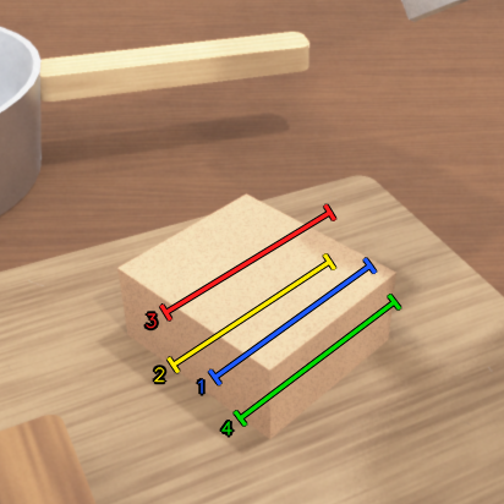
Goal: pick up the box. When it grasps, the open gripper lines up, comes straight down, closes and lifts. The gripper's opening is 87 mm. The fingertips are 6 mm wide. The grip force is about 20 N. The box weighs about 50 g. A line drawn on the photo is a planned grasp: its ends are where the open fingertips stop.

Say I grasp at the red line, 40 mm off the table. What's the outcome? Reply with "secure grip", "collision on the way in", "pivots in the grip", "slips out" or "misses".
misses
